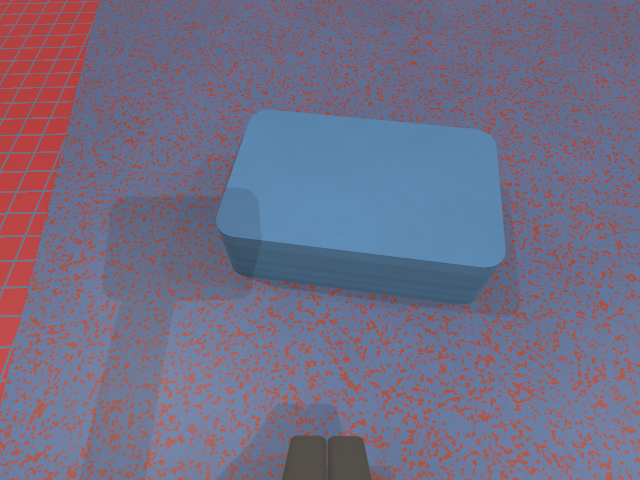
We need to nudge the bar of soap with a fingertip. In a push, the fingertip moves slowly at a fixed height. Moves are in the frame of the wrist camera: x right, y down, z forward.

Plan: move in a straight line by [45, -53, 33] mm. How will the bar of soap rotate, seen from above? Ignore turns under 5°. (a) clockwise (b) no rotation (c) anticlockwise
c

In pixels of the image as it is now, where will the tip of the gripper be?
[468, 240]

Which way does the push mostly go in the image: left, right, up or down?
up

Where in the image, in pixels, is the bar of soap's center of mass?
[361, 202]

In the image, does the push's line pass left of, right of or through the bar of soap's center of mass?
Right of it

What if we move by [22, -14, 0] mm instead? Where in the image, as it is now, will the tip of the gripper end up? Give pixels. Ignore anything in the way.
[419, 404]

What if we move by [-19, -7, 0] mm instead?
[245, 437]

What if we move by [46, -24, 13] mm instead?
[500, 349]

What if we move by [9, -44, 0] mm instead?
[366, 276]
